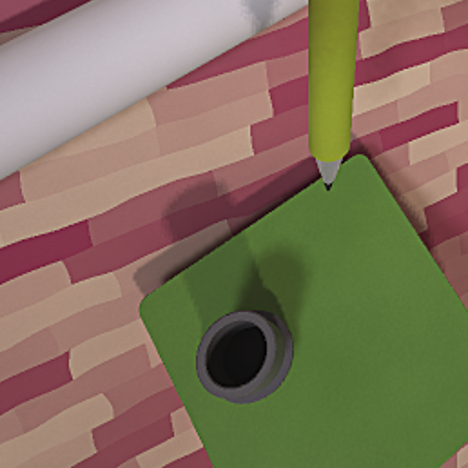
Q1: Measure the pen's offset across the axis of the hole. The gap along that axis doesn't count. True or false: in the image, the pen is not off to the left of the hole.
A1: True

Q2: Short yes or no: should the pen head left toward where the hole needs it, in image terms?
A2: Yes

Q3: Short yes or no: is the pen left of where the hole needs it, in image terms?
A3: No

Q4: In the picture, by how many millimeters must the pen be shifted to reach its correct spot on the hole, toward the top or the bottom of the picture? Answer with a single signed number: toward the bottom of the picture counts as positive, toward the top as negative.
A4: +28.8 mm

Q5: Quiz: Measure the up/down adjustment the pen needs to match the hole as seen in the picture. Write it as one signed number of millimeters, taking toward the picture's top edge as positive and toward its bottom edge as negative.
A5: -28.8 mm

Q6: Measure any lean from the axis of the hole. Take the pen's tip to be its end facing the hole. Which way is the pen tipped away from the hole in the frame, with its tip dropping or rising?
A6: dropping
